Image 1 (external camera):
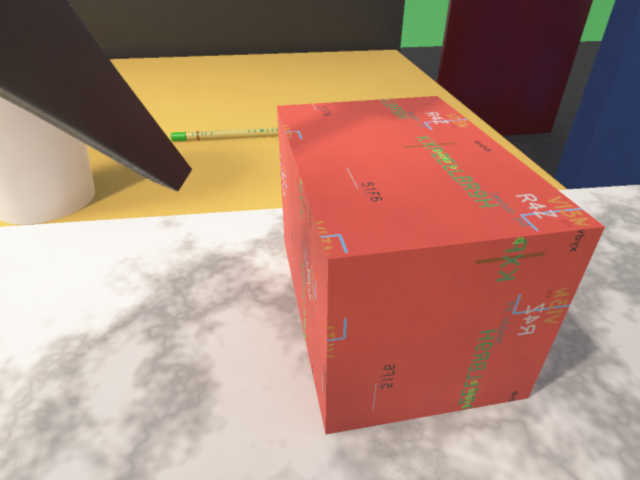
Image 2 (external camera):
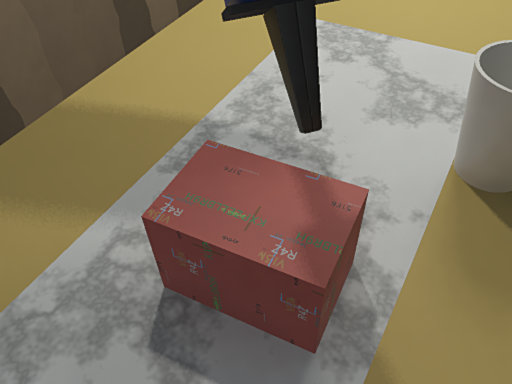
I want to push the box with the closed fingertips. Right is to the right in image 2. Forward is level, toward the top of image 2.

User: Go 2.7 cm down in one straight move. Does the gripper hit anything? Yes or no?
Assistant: No
